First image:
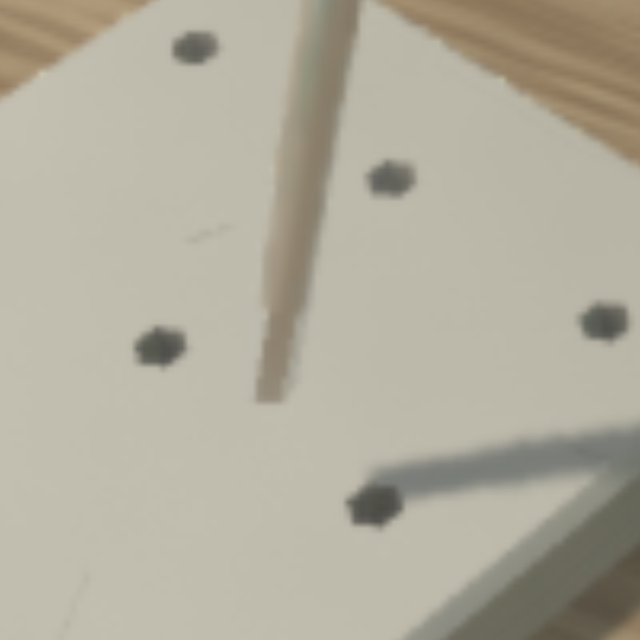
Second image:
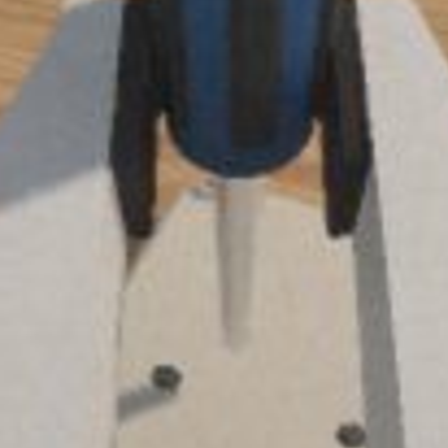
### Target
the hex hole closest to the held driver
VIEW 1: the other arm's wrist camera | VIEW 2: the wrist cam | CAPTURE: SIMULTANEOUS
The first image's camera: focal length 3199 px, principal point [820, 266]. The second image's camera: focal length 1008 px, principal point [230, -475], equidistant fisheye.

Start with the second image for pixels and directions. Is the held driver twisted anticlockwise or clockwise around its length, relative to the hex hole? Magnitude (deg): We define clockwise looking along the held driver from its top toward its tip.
Unclear from this view: somewhere between 0° and 31° anticlockwise. A closer look or another angle would help.
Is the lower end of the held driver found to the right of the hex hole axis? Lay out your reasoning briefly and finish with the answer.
Tip at [236, 338], hex hole at [166, 377]
Gap along the axis ≈ 12.5 mm
Pushed straight in, it lands at [224, 378]
Its miss has a component of 57.5 px to the right
Scale that way ≈ 6.63 px/mm
Offset = 57.5 / 6.63 = 8.7 mm
Final answer: yes
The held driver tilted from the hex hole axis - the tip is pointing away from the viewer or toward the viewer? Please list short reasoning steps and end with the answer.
If it were straight, the held driver would be seen about 34° from end-on
It's seen about 16° from end-on
Its top leans 34 - 16 = 18° toward the viewer, so its tip points away from the viewer
Final answer: away
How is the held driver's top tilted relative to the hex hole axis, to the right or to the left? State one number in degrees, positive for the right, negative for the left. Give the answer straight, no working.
-5
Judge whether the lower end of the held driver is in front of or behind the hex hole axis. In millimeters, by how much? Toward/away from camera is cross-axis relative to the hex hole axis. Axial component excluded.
behind, 2.1 mm
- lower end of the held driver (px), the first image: [266, 390]
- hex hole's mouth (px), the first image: [374, 505]
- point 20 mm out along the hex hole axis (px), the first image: [350, 355]
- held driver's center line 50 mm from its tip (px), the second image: [238, 213]
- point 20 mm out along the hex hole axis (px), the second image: [180, 309]
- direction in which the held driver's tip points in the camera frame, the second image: [0.00, 0.89, 0.46]
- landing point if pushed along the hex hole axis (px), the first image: [284, 482]
